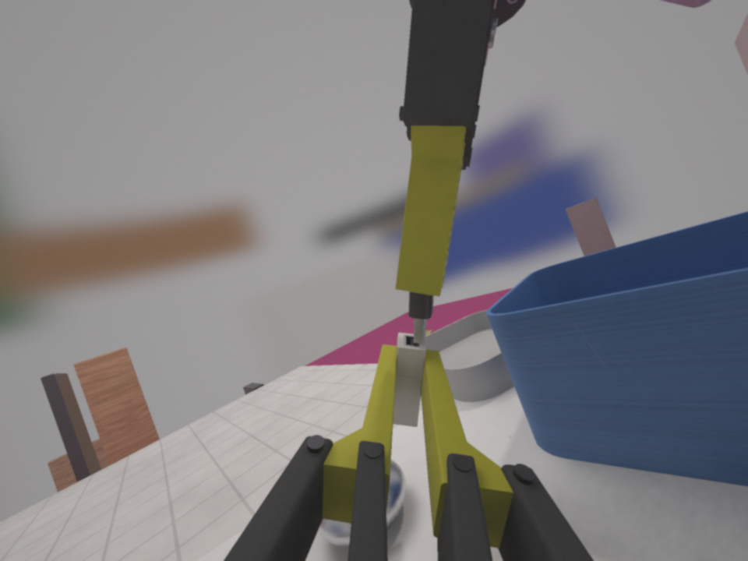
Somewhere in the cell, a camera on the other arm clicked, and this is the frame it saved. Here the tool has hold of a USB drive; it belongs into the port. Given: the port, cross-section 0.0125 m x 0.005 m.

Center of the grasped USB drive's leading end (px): [419, 339]
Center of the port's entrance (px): [411, 340]
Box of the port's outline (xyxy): [405, 335, 417, 346]
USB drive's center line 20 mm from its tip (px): [421, 298]
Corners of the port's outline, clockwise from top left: [405, 335], [415, 336], [417, 346], [406, 345]
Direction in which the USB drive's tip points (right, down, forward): [-0.02, 0.99, 0.14]
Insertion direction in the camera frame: [-0.08, 0.99, 0.15]
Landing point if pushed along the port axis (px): [419, 341]

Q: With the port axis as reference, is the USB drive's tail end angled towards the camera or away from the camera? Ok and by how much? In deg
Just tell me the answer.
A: 0 deg

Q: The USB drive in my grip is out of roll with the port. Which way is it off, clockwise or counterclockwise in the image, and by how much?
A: Clockwise, by 11°.

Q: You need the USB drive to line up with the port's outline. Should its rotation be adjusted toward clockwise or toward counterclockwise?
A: It should be adjusted toward counterclockwise.

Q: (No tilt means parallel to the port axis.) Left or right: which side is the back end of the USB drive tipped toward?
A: Left

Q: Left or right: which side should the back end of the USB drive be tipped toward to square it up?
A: Right

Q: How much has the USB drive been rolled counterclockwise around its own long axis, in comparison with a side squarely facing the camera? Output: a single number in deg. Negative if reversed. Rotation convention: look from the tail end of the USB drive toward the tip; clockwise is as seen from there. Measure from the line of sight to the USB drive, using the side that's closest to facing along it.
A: -6
